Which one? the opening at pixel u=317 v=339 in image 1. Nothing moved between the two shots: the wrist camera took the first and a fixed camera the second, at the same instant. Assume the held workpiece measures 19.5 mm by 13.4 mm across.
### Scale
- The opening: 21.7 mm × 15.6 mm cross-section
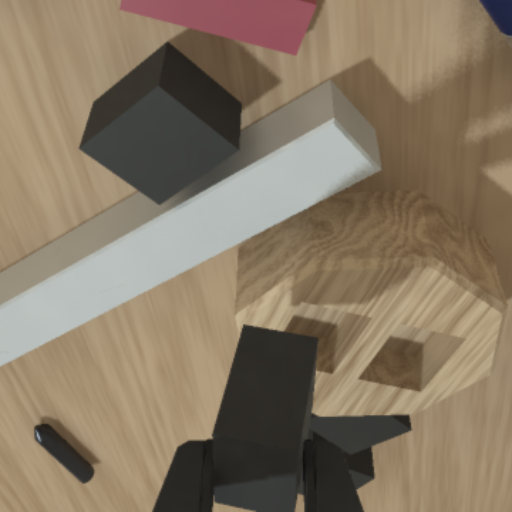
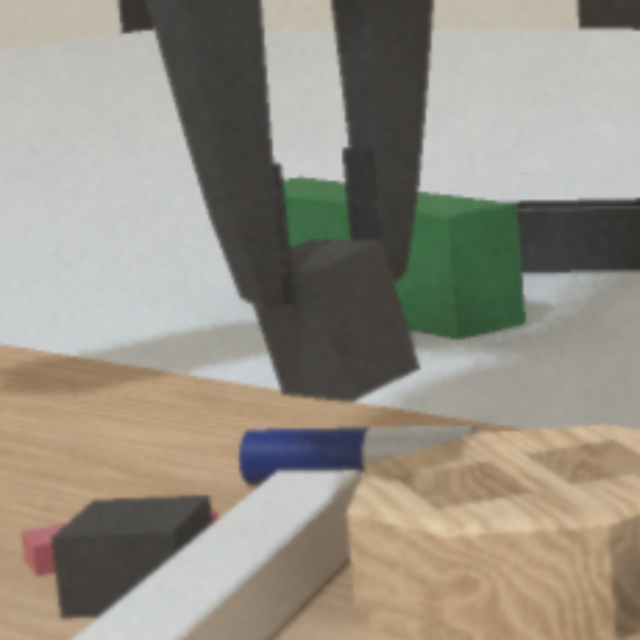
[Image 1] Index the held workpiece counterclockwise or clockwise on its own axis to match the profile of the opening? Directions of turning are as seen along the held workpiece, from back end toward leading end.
Clockwise

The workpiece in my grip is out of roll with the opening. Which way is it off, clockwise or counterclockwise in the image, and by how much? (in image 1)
Counterclockwise, by 18°.
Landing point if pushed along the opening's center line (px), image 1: (278, 293)
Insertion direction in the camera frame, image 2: [0.06, 0.98, 0.20]
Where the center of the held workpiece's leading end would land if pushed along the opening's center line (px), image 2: (360, 481)
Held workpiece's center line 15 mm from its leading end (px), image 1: (262, 443)

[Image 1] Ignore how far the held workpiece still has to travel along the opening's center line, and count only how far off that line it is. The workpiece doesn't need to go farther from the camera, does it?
Yes, it does.
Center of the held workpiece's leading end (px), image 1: (279, 366)
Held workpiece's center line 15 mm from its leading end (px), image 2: (322, 291)
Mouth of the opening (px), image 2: (463, 484)

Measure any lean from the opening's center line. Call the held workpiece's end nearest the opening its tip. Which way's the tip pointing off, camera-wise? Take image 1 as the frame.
Away from the camera.

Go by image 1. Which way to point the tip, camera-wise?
Toward the camera.
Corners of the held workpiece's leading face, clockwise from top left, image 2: (282, 394), (350, 362), (420, 369), (351, 402)
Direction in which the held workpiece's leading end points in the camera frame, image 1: [0.19, -0.52, 0.83]

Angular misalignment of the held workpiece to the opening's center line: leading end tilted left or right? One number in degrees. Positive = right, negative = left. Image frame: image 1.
11

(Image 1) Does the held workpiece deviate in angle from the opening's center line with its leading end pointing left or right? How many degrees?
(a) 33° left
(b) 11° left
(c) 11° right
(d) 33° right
c
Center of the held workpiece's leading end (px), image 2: (350, 382)

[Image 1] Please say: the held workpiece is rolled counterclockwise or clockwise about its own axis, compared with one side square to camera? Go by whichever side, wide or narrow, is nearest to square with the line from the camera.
Counterclockwise
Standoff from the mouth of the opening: 16.0 mm

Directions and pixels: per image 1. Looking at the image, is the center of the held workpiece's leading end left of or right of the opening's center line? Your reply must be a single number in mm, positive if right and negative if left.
-7.7

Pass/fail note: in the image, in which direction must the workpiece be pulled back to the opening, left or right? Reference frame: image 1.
Right
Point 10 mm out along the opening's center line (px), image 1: (320, 383)

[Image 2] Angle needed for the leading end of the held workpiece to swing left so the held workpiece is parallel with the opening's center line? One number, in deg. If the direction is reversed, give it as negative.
12
